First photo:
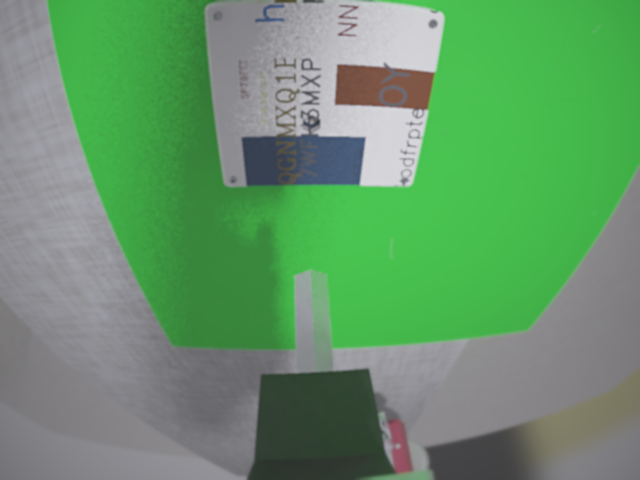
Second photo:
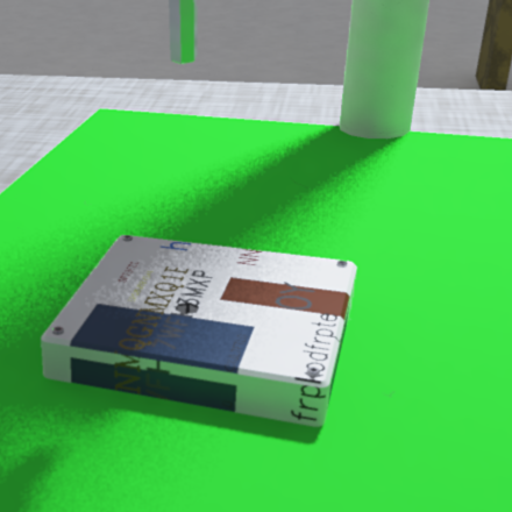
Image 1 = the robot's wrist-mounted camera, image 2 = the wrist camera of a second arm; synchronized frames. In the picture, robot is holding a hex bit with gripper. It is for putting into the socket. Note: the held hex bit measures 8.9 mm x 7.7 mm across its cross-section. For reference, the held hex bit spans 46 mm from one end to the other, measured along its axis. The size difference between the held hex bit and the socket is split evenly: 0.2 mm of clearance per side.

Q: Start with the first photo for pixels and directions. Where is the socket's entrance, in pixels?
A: (311,124)
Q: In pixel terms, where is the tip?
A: (310,277)
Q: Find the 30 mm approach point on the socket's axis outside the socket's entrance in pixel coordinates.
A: (314,156)
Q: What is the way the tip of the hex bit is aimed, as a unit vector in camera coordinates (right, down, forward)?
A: [-0.05, -0.81, 0.59]
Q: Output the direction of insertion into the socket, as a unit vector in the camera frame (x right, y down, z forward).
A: [-0.05, -0.69, 0.72]
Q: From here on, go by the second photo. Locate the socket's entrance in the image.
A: (187,308)
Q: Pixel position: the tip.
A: (183,58)
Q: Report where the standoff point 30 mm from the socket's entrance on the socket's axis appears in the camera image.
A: (189,233)
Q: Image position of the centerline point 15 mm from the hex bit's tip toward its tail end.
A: (183,12)
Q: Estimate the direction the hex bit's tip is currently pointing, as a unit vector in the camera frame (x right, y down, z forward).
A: [0.11, 0.77, 0.63]
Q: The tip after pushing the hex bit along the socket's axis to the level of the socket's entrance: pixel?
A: (178,306)
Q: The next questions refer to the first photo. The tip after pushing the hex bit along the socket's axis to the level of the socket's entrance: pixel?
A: (304,123)
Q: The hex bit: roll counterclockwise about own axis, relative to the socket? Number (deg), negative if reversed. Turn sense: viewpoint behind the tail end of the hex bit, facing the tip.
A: 3
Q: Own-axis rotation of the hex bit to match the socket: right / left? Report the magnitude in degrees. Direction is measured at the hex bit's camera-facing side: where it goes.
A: right, 3°
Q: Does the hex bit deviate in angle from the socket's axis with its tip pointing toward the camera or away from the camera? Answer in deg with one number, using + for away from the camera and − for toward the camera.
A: -10
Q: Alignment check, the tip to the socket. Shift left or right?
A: right
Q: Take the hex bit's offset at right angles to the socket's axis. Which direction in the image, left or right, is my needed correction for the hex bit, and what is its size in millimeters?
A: Right, 3.4 mm
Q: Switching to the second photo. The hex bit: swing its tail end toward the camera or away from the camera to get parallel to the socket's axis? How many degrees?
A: away, 10°
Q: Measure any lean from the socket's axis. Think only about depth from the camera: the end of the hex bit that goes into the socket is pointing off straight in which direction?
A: Away from the camera
